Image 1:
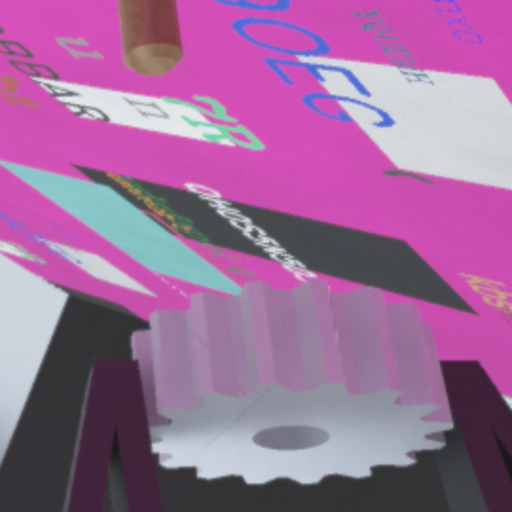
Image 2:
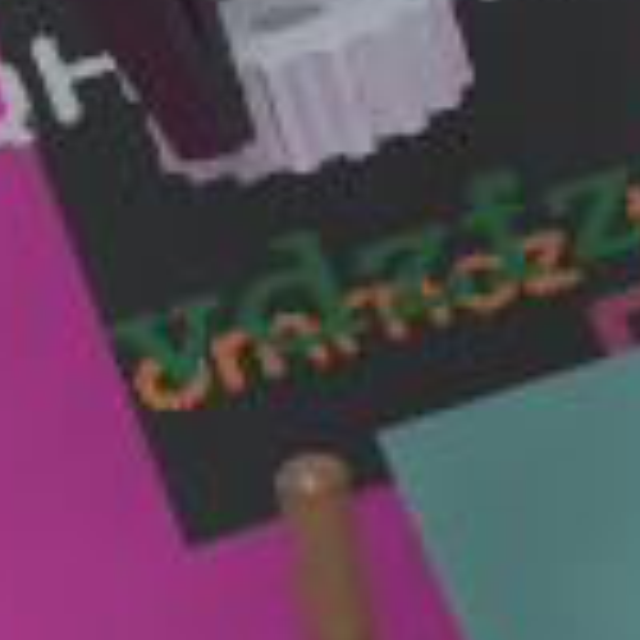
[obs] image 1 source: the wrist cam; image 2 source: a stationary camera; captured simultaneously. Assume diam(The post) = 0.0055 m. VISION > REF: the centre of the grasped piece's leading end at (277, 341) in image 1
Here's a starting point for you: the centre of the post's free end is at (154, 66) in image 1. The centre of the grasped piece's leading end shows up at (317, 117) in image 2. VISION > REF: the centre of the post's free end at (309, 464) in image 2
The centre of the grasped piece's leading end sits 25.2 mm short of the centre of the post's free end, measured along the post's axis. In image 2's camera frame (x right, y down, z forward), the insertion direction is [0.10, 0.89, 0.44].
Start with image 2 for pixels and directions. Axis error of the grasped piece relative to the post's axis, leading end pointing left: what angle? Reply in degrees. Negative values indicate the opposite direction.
-7
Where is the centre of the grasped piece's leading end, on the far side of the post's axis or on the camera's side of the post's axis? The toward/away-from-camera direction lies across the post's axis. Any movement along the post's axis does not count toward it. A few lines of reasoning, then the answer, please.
Image 2: leading end at (317, 117), post at (309, 464)
Image 1: leading end at (277, 341), post at (154, 66)
Let g be the gap along the axis, d the offset away from image 2's camera, and s the offset to the right in image 2
s ≈ 5.2 mm
In image 2 it looks 25.4 mm out along the axis: 0.91 g + 0.4 d = 25.4
In image 1 it looks 7.1 mm across the axis (right is positive): 0.96 d + 0.29 s = 7.1
Solving: g = 25.4 mm, d = 5.8 mm
=> Far side
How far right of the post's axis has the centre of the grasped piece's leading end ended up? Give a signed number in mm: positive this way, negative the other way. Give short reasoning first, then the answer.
Leading end at (317, 117), post at (309, 464)
Gap along the axis ≈ 25.2 mm
Pushed straight on, it lands at (371, 423)
Its miss has a component of 68.3 px right
Scale that way ≈ 13.14 px/mm
Offset = 68.3 / 13.14 = 5.2 mm
=> 5.2
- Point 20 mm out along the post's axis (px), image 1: (180, 275)
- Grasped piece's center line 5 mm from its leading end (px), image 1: (285, 400)
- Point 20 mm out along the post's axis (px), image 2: (263, 220)
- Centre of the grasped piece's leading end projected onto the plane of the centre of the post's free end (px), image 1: (234, 74)
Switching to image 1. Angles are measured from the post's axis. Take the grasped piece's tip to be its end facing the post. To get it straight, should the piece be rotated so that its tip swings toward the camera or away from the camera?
Toward the camera
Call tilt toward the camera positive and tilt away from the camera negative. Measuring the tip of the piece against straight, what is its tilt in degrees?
-7°
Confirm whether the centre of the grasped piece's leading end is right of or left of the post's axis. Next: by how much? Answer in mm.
7.0 mm right
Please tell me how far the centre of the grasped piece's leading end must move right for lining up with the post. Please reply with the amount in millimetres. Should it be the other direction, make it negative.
-7.0
